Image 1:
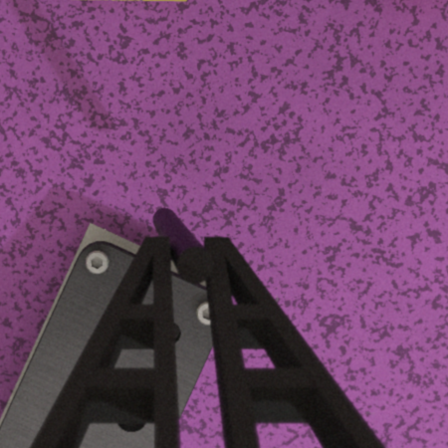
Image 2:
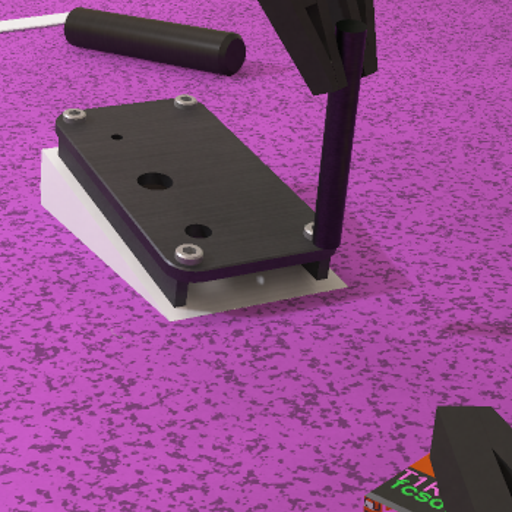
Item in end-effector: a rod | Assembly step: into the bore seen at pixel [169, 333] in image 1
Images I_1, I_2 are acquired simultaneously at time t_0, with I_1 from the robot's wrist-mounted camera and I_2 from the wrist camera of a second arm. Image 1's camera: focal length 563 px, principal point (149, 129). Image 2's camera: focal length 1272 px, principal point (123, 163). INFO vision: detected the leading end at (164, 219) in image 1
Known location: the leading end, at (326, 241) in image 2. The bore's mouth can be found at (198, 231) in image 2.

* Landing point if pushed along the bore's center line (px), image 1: (163, 213)
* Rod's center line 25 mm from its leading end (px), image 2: (338, 140)
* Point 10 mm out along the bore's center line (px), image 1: (170, 346)
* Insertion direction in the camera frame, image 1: [0.00, 0.01, 1.00]
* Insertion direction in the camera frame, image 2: [-0.06, 0.88, 0.47]
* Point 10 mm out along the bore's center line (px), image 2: (202, 193)
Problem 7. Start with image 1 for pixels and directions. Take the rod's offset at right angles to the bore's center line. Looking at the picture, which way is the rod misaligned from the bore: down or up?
Up
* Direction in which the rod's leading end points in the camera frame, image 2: [-0.01, 0.85, 0.52]
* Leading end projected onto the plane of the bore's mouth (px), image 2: (318, 287)
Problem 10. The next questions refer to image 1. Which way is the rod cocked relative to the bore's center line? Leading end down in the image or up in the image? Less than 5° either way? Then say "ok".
ok
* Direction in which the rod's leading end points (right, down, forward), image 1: [-0.07, 0.01, 1.00]
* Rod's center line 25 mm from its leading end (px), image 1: (176, 237)
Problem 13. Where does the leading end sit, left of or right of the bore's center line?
Left
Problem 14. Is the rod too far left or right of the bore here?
left
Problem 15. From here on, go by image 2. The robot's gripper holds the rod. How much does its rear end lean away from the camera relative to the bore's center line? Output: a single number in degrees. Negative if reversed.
-4
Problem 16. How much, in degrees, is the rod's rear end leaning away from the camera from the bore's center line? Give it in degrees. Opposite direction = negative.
-4
